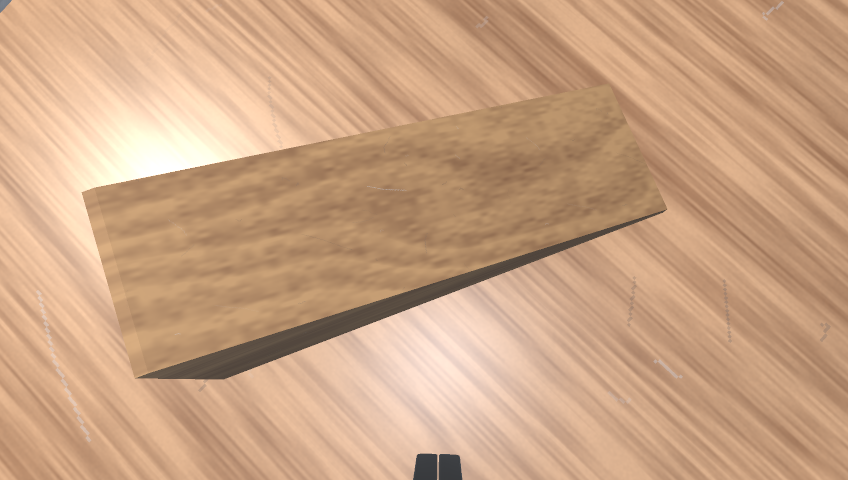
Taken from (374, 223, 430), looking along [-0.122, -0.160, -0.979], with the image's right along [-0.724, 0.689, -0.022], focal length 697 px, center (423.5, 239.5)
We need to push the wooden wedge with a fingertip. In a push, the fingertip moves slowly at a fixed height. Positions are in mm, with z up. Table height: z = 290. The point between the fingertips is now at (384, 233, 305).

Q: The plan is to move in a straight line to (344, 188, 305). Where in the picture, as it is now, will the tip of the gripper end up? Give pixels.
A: (429, 136)

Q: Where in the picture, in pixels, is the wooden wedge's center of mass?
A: (350, 238)

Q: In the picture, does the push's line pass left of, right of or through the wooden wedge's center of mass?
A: Right of it

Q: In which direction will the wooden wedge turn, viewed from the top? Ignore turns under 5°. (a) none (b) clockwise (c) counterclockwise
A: c
